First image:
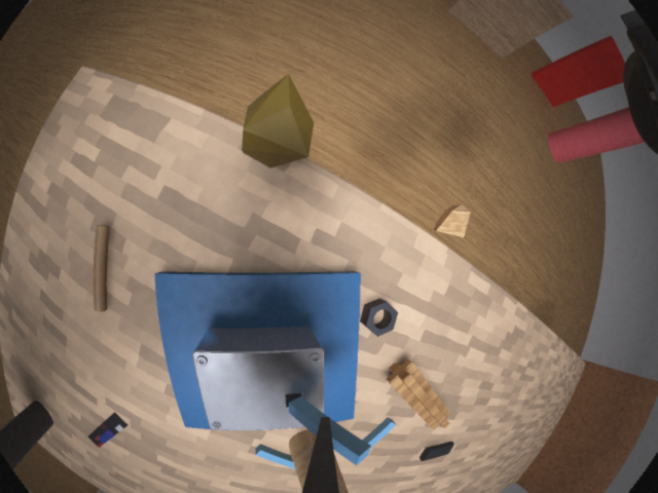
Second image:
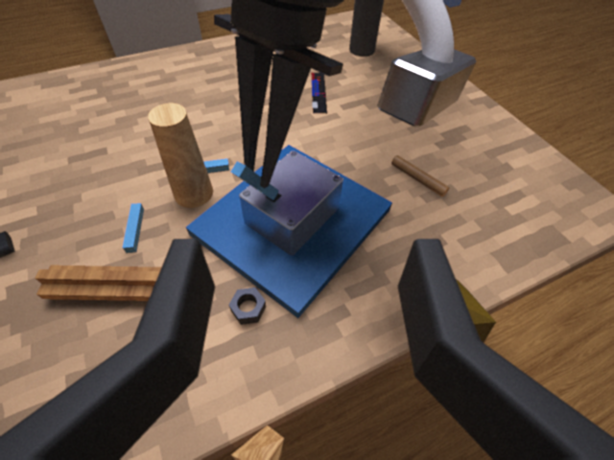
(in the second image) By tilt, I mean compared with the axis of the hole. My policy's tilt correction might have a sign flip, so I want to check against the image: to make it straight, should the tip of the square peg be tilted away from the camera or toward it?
The tip should be tilted toward the camera.

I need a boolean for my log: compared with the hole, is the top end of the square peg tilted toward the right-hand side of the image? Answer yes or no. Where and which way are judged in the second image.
no

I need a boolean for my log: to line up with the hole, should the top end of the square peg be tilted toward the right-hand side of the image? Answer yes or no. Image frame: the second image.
yes

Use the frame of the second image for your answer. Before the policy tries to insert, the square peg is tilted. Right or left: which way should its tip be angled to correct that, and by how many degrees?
Left, 27 degrees
